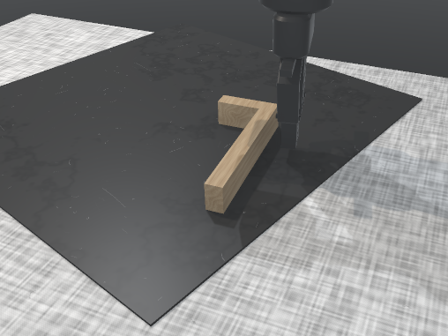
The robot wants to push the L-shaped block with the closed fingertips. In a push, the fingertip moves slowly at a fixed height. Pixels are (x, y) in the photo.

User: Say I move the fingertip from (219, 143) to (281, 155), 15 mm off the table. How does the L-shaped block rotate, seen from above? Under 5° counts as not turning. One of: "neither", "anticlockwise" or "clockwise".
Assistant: anticlockwise
